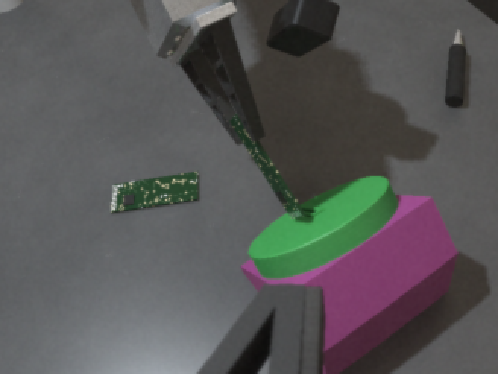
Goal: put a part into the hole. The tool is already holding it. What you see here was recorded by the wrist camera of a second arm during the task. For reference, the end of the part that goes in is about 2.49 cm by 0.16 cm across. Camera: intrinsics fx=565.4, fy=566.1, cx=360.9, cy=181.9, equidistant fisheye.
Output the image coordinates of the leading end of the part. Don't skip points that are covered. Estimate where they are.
(298, 217)
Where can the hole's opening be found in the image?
(307, 210)
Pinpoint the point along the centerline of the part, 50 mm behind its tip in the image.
(249, 140)
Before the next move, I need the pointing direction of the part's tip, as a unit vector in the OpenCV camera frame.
[0.53, 0.84, 0.13]
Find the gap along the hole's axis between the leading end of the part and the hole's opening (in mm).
2.8 mm
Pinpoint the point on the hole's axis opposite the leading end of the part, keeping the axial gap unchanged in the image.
(305, 206)
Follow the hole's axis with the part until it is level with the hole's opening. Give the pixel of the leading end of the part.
(301, 221)
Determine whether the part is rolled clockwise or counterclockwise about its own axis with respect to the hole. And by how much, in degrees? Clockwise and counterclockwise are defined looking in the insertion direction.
0°
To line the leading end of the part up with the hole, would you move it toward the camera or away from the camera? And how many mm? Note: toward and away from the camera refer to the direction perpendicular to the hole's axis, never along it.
Can't tell exactly from this view: probably between 6.0 mm away and 23.0 mm away. I'd look again from closer, or from another side.
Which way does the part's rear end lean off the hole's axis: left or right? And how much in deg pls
left, 4°
